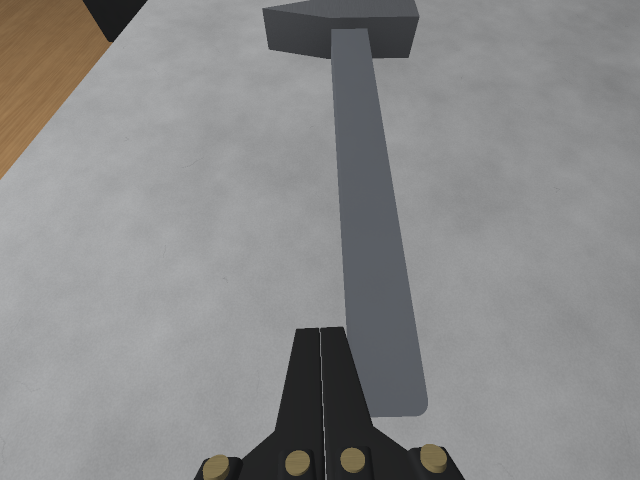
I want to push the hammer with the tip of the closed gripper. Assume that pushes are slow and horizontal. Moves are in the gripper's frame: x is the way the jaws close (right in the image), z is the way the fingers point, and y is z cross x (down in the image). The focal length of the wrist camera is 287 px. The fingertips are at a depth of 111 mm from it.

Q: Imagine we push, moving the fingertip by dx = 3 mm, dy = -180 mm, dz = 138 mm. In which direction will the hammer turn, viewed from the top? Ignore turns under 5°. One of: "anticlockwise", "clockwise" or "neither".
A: clockwise

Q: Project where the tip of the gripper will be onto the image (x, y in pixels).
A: (311, 25)

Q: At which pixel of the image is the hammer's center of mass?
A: (353, 41)

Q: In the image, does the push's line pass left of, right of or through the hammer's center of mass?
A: Left of it

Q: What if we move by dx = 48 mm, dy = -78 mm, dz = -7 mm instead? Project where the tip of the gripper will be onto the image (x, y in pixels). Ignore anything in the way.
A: (466, 132)
